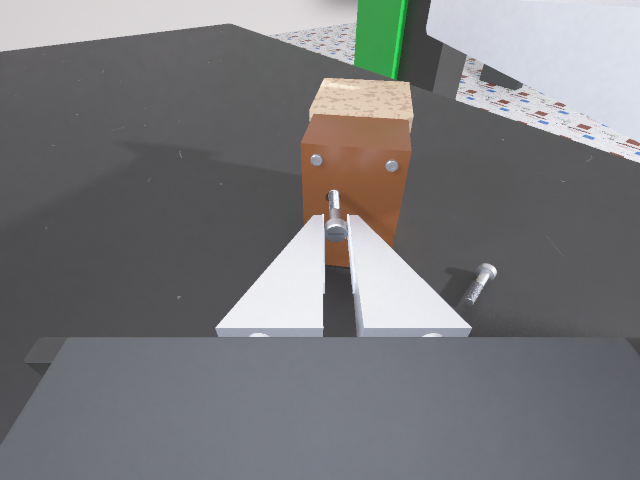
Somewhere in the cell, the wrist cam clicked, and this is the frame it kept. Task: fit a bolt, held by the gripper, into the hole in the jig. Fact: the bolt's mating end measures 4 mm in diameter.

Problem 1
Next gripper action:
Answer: Tilt the bolt's back end 8.9° to the left, pivoting on its tip. Shift the bolt 3.5 mm further from the camera. Then guide it straight in.
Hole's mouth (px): (333, 198)
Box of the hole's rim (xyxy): [326, 192, 340, 204]
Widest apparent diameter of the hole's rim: 14 px
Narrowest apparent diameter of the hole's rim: 12 px
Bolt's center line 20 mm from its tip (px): (335, 229)
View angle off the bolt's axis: 34.8°
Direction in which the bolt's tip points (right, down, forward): [0.00, -0.68, 0.74]
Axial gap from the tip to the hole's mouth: 1.8 mm
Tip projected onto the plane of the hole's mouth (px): (334, 191)
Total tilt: 8.9°
